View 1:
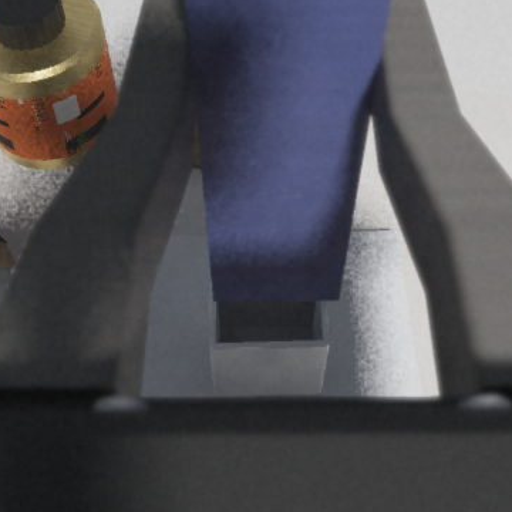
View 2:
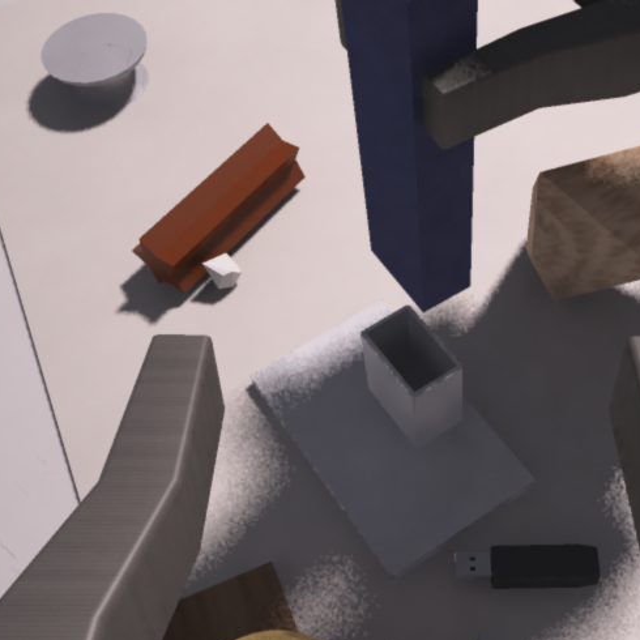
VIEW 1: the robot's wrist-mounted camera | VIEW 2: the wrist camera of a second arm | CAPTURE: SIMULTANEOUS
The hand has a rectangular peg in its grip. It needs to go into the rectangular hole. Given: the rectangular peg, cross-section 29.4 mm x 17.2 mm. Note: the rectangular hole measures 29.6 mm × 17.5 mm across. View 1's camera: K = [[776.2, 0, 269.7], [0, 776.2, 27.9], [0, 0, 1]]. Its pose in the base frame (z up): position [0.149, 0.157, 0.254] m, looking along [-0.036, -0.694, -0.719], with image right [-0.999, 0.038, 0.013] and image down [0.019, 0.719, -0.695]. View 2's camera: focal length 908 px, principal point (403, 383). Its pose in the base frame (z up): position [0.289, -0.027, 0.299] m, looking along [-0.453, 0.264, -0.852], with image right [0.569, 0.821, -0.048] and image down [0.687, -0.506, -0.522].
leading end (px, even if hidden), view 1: (275, 269)
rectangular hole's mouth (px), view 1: (268, 310)
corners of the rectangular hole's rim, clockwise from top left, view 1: (216, 282), (318, 279), (323, 340), (215, 343)
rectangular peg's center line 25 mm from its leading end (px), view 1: (277, 215)
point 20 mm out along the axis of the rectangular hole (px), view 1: (269, 277)
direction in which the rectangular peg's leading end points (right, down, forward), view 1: [-0.01, 0.69, 0.72]
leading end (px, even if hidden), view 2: (420, 270)
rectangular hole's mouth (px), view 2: (410, 349)
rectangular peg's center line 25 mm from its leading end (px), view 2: (417, 215)
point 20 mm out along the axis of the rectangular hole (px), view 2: (408, 314)
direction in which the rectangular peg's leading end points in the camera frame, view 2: [0.05, 0.52, 0.85]
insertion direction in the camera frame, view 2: [0.05, 0.52, 0.85]
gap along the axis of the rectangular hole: 36.9 mm
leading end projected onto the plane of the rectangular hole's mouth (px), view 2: (423, 338)
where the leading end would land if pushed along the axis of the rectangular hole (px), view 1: (273, 332)
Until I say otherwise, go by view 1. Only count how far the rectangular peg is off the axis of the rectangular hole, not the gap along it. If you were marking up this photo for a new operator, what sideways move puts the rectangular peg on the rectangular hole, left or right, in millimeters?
Left, 1.5 mm
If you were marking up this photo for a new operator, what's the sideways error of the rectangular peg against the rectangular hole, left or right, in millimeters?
Right, 1.5 mm
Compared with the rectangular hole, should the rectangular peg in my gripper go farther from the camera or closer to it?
It should go farther from the camera.
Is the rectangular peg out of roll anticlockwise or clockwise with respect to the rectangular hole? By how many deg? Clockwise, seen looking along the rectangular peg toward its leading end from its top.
1° clockwise
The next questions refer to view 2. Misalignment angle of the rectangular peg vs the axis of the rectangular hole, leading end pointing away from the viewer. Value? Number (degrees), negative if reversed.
0
